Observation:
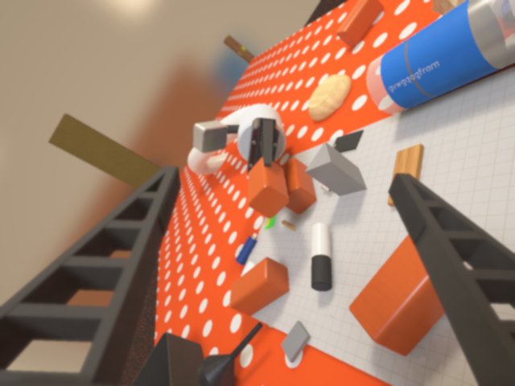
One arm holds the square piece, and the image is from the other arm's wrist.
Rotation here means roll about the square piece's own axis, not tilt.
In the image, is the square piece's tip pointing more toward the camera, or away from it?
Toward
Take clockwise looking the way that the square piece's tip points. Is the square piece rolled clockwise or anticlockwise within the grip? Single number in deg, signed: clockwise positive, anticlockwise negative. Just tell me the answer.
-30.9
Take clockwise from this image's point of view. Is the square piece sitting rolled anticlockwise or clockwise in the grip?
Clockwise
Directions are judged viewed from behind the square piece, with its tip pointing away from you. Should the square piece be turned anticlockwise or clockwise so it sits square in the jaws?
Clockwise
